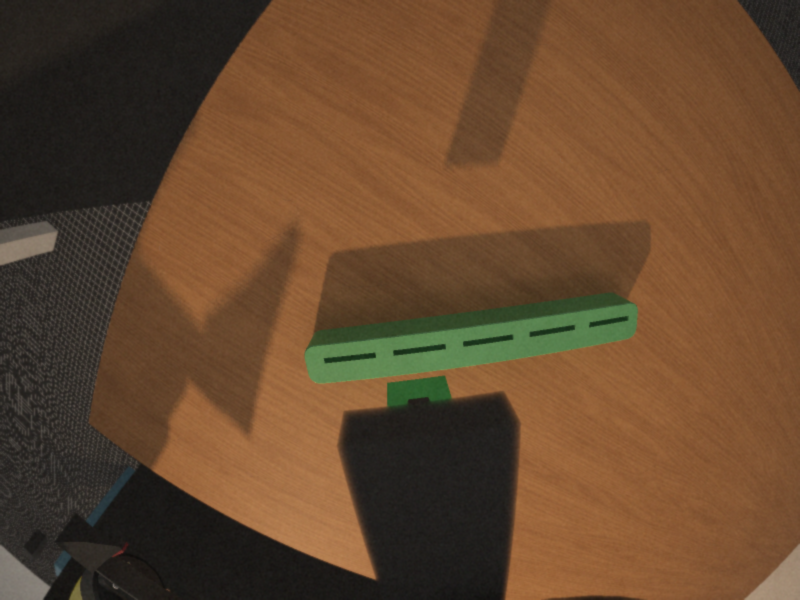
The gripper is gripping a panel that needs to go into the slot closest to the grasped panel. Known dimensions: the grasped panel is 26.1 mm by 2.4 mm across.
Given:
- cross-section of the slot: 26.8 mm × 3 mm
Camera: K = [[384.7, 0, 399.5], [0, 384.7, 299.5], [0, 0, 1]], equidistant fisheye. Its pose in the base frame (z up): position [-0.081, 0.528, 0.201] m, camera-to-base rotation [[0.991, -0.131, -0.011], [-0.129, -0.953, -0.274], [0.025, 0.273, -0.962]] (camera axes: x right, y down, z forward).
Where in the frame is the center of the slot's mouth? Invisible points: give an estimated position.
(419, 349)
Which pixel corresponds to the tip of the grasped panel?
(416, 381)
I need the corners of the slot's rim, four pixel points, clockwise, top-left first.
(392, 350), (445, 343), (446, 349), (393, 355)
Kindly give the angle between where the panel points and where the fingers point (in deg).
0°
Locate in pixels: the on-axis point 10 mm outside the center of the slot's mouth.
(421, 358)
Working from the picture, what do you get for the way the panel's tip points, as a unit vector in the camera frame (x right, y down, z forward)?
[-0.03, -0.27, 0.96]
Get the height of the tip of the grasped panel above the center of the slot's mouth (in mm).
24.8 mm
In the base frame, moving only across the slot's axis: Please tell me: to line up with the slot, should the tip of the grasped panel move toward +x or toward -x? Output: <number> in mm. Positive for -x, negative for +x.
-3.8
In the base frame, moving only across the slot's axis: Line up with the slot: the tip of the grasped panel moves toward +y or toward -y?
+y
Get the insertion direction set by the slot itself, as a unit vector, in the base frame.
[0.00, 0.00, -1.00]
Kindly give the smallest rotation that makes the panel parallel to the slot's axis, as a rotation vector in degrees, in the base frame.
[0, 0, 0]
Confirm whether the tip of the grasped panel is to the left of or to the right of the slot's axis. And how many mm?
Left, 3.9 mm
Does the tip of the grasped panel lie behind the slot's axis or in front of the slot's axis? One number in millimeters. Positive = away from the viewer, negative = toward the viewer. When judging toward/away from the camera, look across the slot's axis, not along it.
4.1
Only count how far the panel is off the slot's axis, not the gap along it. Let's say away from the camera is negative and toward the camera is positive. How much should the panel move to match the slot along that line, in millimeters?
+4.1 mm
